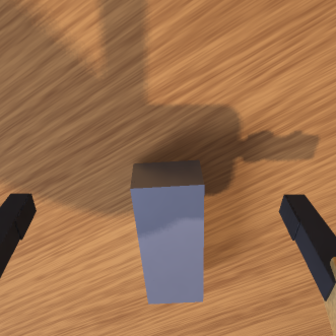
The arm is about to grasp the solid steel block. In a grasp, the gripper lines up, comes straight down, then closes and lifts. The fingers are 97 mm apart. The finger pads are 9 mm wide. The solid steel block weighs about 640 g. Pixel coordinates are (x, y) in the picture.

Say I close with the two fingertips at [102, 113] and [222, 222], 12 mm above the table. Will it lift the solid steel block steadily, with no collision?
No
